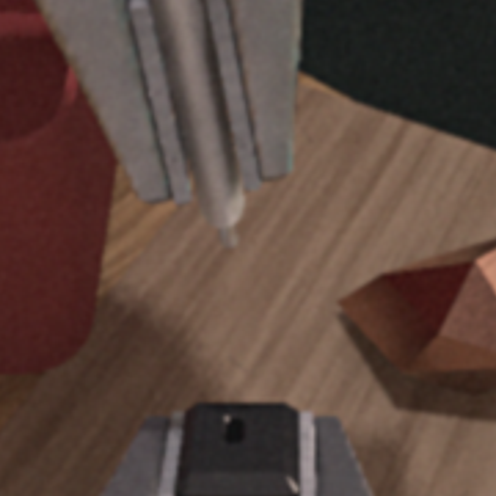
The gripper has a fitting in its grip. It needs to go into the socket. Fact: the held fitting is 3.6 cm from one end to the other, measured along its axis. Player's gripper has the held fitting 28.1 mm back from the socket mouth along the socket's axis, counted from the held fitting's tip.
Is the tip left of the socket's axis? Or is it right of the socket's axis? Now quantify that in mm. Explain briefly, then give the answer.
Tip at (228, 237), socket at (234, 428)
Gap along the axis ≈ 28.1 mm
Pushed straight in, it lands at (233, 436)
Its miss has a component of 1.2 px left
Scale that way ≈ 8.06 px/mm
Offset = 1.2 / 8.06 = 0.1 mm
=> 0.1 mm left
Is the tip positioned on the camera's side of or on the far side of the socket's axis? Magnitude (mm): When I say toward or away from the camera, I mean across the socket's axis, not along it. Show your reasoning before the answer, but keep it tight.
Tip at (228, 237), socket at (234, 428)
Gap along the axis ≈ 28.1 mm
Pushed straight in, it lands at (233, 436)
Its miss has a component of 7.9 px towards the camera
Scale that way ≈ 5.12 px/mm
Offset = 7.9 / 5.12 = 1.5 mm
=> 1.5 mm to the camera's side
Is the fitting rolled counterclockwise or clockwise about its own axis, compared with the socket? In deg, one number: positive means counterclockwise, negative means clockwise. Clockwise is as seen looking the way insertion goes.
+7
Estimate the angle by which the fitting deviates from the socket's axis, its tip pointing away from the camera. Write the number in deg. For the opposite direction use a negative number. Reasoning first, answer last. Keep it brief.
If it were straight, the fitting would be seen about 61° from end-on
It's seen about 58° from end-on
Its rear end leans 61 - 58 = 3° towards the camera, so its tip points away from the camera
=> +3
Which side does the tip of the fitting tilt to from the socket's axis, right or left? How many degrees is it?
9° right
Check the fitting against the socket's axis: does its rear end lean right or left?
left
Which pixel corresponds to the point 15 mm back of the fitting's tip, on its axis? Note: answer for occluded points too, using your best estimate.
(204, 121)
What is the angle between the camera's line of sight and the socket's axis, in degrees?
52
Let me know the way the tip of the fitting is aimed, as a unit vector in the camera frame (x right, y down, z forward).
[0.15, 0.87, 0.46]
